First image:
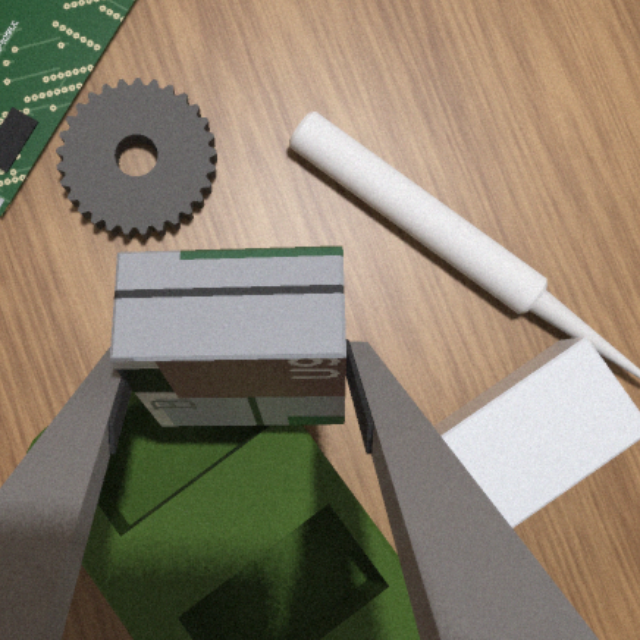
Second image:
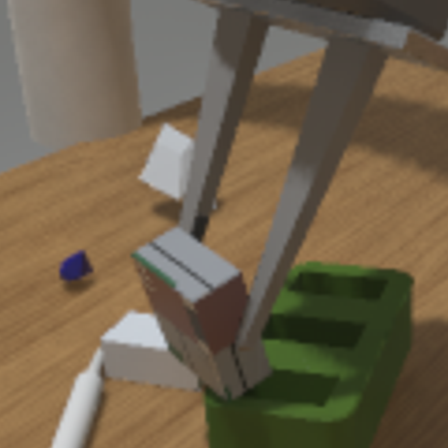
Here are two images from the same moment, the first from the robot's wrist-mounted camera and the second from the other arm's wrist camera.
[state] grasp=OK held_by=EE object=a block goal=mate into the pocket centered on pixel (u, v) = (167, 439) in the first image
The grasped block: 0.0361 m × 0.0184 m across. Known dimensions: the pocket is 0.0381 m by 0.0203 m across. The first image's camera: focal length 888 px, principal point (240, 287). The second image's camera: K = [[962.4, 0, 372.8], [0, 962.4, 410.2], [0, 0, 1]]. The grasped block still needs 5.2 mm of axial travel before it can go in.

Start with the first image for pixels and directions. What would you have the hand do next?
Swing the block's rear end 6 deg right and 15 deg down in the image, pivoting on its leading end. Turn it 36 deg counterclockwise, as seen from its rear end. Move the block 17 mm left and 12 mm down in the image. Then slide it straight in.
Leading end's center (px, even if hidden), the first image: (252, 380)
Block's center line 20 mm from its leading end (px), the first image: (243, 350)
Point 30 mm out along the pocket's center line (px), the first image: (153, 449)
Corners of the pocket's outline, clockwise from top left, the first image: (63, 454), (213, 344), (271, 424), (120, 536)
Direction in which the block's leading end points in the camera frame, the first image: [0.10, 0.37, 0.92]
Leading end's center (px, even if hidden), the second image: (220, 363)
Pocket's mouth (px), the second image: (279, 384)
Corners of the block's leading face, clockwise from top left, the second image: (172, 353), (211, 328), (270, 373), (229, 402)
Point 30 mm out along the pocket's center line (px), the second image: (274, 306)
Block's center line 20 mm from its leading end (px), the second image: (205, 320)
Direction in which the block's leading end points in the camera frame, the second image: [0.13, 0.67, 0.73]
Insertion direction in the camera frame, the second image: [0.00, 0.84, 0.55]
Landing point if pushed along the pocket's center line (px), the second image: (221, 376)
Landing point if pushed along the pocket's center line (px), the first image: (252, 381)
